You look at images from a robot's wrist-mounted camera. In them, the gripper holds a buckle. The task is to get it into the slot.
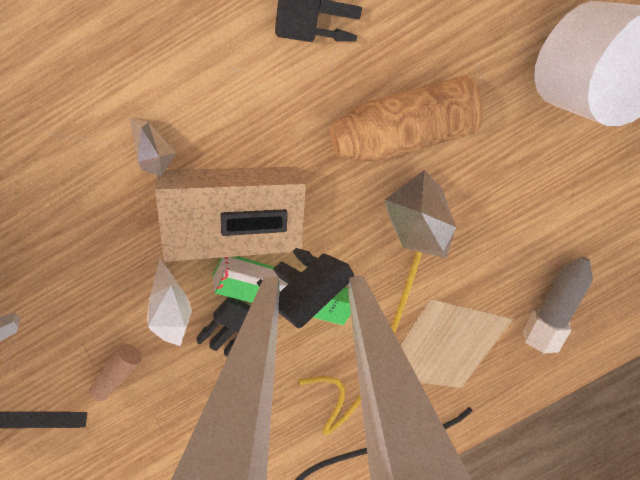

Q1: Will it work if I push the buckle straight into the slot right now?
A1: No. Swing the buckle's rear end 19° left and 13° to the far side, pivoting on its leading end. Turn it 31° clockwise, as seen from its rear end. Shift the buckle 5.3 mm left and 5.2 mm to the near side. Then slide it straight in.

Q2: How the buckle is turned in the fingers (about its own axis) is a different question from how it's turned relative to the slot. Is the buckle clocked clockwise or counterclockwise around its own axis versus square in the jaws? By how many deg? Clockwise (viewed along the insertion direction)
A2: counterclockwise, 32°

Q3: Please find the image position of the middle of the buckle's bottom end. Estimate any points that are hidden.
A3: (280, 269)

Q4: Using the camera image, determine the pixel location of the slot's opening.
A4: (254, 223)

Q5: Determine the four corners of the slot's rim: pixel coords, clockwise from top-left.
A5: (226, 219), (282, 216), (282, 228), (226, 231)

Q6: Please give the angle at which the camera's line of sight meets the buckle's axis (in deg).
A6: 31°

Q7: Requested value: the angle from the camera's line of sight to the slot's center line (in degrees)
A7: 30°

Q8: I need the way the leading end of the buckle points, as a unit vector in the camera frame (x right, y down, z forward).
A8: [-0.51, -0.21, 0.83]

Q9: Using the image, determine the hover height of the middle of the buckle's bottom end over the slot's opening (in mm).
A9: 37.9 mm

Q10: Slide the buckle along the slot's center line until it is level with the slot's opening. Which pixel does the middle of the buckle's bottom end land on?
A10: (267, 229)
